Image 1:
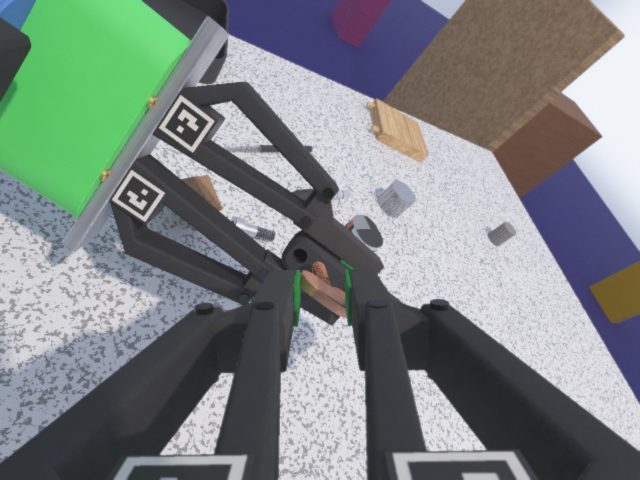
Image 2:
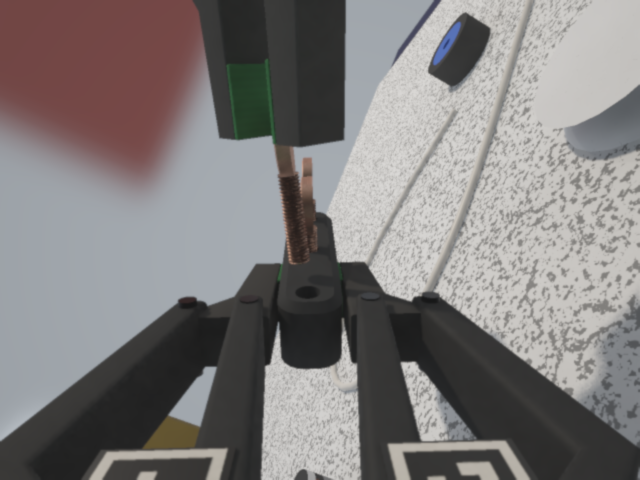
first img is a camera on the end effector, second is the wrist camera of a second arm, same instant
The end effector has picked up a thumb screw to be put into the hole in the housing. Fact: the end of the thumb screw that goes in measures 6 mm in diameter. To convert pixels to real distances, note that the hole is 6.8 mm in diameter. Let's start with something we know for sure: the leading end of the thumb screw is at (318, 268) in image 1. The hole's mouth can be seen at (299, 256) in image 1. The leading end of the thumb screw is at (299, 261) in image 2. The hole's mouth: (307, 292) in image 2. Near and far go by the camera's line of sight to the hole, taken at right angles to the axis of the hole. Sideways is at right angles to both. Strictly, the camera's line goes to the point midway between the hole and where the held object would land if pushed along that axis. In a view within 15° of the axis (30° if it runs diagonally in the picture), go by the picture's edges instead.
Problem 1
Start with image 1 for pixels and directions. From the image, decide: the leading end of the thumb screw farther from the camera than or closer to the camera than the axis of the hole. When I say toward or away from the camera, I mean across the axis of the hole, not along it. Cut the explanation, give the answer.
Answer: farther
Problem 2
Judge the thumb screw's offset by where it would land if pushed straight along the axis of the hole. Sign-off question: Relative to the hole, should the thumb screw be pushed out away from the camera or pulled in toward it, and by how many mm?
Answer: In toward the camera, 1 mm
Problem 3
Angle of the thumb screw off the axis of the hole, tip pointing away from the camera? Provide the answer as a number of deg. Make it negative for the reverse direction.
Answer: 3
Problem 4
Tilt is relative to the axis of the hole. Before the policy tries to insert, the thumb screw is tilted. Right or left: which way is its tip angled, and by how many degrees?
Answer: Left, 8 degrees
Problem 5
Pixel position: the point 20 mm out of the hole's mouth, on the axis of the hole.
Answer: (293, 269)
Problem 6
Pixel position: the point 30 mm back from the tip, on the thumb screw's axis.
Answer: (324, 291)
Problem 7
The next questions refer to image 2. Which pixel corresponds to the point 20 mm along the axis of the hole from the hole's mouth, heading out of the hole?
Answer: (306, 221)
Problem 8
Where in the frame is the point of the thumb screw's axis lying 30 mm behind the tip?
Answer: (285, 151)
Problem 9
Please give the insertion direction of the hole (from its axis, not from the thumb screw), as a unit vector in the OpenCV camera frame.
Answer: [0.01, 0.91, 0.41]
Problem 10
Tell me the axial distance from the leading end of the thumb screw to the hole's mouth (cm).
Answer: 0.5 cm
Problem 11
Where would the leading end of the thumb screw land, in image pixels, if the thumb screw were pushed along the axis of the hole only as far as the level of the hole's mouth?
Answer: (300, 276)
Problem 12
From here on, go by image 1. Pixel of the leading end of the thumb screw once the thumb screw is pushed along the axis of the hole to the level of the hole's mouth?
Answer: (318, 265)
